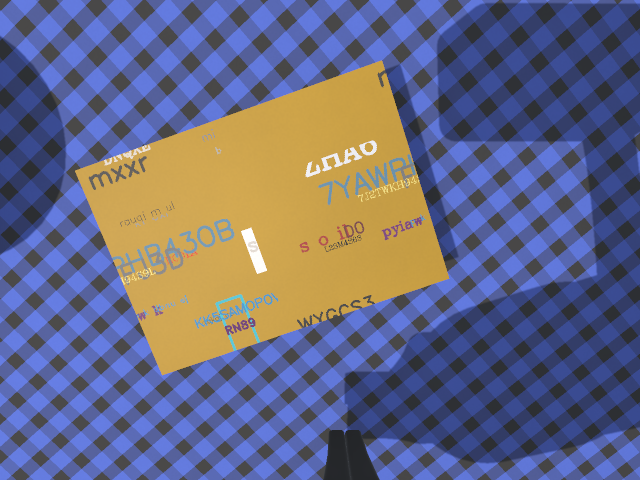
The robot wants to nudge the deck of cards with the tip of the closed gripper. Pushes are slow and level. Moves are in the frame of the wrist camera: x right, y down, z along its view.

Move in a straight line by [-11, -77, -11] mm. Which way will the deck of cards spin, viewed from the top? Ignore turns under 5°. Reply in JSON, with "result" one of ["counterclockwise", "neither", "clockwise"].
{"result": "counterclockwise"}
